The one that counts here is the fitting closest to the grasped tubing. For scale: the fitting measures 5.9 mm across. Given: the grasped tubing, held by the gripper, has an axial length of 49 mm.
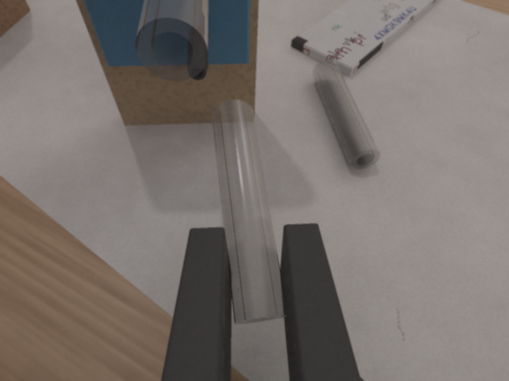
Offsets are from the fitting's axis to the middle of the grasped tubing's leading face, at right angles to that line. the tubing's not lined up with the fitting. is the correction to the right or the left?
to the left

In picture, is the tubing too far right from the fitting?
Yes

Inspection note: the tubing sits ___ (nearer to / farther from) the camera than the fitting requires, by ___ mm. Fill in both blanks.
Farther from, 2.1 mm

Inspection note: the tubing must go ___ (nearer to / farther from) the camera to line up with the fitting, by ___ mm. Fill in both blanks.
Nearer to, 2.1 mm

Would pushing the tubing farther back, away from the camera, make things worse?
Yes

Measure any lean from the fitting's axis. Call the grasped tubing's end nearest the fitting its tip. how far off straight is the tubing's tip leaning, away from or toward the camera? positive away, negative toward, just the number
-9°

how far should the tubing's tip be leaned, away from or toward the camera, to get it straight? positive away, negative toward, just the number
+9°

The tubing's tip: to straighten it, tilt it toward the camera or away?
Away, by 9°.

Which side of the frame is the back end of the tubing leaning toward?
Right
